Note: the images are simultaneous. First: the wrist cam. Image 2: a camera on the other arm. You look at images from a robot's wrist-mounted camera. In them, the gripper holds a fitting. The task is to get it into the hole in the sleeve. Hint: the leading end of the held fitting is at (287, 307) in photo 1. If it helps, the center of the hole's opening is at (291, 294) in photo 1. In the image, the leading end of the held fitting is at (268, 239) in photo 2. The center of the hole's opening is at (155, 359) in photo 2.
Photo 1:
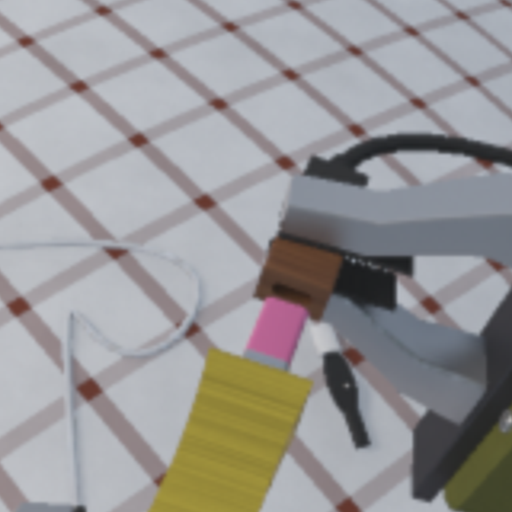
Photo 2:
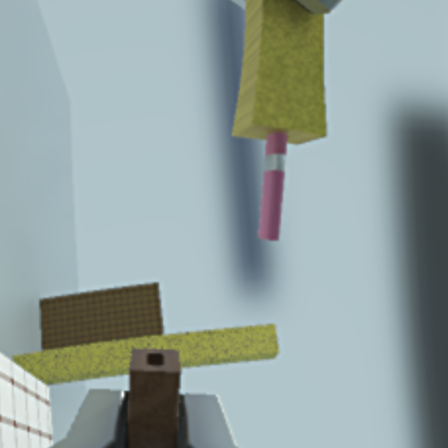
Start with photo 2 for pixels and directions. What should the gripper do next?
Roll the fitting 4° clockwise, as seen from its tail end. Shift the fitting 17.6 mm left and 2.0 mm toward the camera. Then push it straight in.
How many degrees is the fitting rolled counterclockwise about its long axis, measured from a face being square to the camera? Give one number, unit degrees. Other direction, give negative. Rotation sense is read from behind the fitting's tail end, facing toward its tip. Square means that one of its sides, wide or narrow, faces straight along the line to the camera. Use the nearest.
16
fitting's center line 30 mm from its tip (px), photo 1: (228, 459)
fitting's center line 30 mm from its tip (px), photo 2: (280, 68)
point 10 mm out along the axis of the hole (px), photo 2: (158, 302)
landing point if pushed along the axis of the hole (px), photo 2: (254, 364)
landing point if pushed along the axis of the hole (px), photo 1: (318, 223)
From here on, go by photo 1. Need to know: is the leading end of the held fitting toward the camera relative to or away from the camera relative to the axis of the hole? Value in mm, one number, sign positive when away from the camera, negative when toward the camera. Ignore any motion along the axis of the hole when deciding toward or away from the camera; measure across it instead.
-17.7
